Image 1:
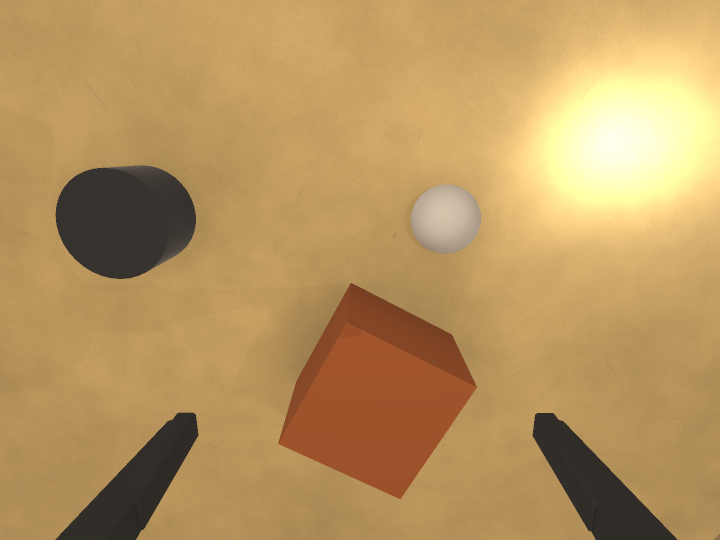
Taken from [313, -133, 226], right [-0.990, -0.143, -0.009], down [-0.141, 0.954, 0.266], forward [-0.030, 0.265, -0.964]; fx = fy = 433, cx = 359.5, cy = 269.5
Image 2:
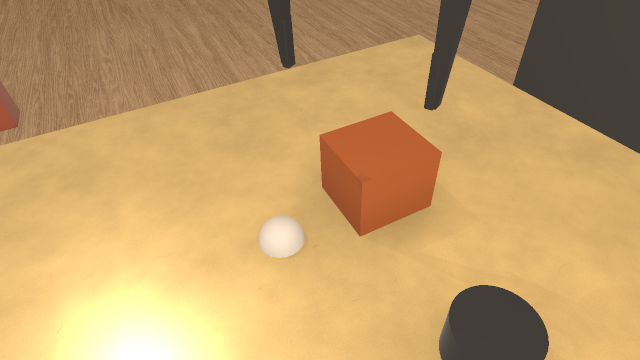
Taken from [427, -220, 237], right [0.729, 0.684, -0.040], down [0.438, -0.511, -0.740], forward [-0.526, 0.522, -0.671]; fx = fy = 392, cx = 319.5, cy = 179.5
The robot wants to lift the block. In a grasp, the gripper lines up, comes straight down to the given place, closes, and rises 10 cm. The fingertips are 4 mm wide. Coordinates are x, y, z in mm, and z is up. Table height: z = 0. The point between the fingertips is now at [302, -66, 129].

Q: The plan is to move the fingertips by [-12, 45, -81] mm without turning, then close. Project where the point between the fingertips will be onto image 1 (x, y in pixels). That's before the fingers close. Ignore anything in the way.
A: [376, 403]

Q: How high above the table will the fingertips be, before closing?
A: 48 mm

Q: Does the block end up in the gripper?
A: Yes.
